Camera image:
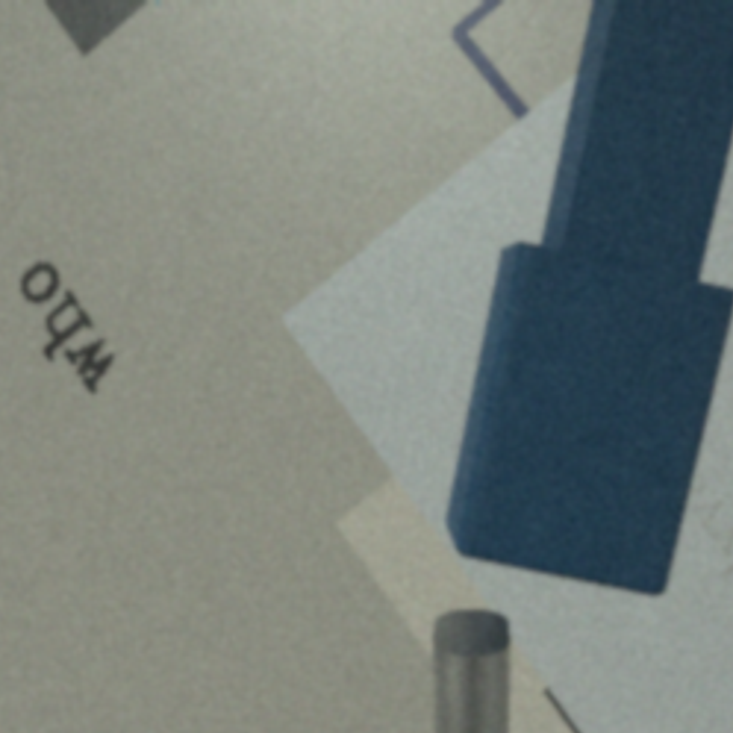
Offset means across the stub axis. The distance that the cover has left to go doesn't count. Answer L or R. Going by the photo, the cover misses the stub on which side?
R
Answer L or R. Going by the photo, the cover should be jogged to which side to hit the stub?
L
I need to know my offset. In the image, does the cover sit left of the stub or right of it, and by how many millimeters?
Right of it, 3.6 mm
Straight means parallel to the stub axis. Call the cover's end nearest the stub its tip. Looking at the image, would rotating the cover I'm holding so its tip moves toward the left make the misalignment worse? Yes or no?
Yes
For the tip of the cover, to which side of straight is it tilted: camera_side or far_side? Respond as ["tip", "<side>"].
["tip", "camera_side"]
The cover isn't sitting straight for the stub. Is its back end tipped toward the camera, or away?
Away
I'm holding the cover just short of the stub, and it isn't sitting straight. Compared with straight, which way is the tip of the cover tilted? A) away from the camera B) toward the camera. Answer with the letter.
B
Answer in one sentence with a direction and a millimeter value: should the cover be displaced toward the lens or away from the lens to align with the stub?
It should be displaced 3.1 mm toward the lens.
